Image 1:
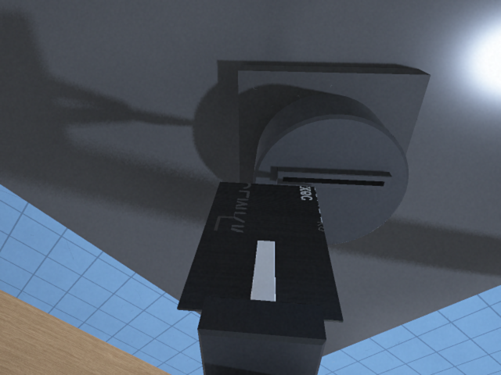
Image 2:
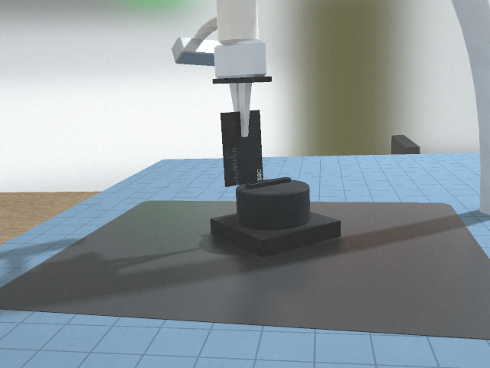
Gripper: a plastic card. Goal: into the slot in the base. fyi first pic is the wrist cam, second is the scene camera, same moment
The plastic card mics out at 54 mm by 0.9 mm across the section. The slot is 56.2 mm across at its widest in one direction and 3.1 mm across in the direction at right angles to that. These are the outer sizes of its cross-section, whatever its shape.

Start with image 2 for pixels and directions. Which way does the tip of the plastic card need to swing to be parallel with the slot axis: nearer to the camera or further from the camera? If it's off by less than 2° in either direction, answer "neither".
neither

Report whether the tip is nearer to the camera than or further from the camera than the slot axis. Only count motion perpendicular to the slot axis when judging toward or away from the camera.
Nearer

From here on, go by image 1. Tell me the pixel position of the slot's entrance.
[332, 181]

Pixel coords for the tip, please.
[266, 184]

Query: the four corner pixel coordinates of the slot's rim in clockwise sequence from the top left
[283, 176], [384, 181], [383, 186], [282, 181]

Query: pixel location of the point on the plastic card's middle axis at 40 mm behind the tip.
[264, 228]

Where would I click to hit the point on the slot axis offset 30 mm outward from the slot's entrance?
[342, 213]

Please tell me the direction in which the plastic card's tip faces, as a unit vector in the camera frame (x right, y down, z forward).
[0.08, -0.51, 0.86]

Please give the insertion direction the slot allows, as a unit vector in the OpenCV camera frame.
[0.08, -0.53, 0.84]

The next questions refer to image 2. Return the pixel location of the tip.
[244, 183]

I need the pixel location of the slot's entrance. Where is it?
[268, 180]

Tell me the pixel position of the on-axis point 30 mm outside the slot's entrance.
[267, 156]

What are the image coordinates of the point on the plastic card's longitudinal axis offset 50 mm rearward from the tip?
[242, 142]

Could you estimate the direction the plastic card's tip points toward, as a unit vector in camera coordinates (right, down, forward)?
[0.06, 0.98, 0.18]

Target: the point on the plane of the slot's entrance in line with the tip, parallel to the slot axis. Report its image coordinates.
[244, 185]

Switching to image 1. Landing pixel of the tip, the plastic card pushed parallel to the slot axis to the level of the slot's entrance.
[267, 182]

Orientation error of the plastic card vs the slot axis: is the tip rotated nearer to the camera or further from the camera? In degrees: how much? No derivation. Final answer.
Further, 1.5°
